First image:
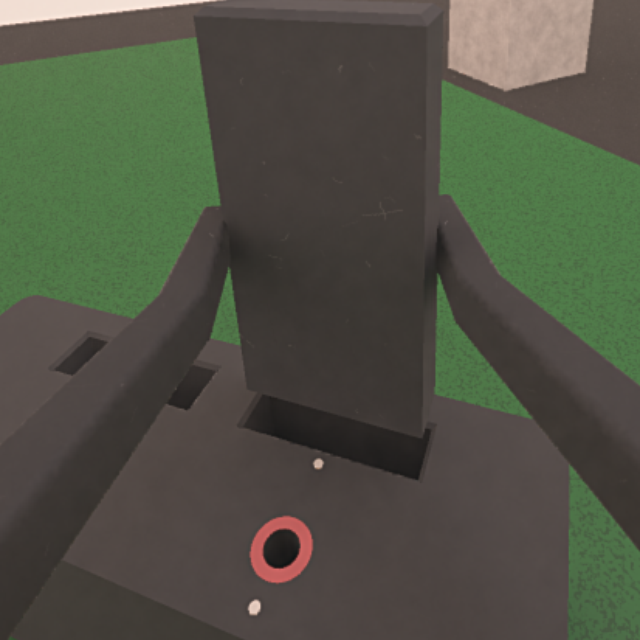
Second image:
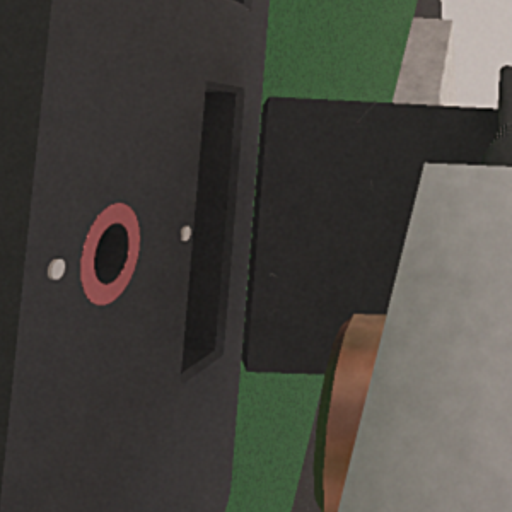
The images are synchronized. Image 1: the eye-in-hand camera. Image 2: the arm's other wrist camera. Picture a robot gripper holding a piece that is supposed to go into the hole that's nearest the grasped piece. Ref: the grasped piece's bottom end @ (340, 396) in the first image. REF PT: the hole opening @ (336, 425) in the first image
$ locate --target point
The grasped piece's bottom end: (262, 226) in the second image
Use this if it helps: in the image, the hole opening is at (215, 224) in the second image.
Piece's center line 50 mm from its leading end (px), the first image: (328, 207)
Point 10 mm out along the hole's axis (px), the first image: (333, 392)
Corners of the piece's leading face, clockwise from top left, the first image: (274, 361), (427, 401), (417, 435), (256, 390)
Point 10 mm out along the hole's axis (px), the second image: (280, 227)
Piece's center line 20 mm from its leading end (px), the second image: (388, 232)
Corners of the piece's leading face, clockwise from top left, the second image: (262, 105), (282, 108), (263, 341), (241, 359)
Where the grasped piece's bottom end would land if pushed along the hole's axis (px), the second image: (222, 225)
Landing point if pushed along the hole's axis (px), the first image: (341, 416)
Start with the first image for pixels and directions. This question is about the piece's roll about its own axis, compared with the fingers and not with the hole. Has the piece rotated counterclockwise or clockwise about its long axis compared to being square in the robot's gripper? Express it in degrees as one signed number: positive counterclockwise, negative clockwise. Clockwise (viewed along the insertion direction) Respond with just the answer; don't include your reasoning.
-23
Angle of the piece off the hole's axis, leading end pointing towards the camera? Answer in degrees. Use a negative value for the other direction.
0
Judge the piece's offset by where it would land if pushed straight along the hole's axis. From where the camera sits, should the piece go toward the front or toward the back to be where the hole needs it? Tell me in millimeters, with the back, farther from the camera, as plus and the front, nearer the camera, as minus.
-2.2 mm
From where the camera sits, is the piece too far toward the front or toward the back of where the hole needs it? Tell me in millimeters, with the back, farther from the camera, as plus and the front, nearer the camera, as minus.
+2.2 mm
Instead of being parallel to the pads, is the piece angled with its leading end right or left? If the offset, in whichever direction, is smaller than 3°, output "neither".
neither
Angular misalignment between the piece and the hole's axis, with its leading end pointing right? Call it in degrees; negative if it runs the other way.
0
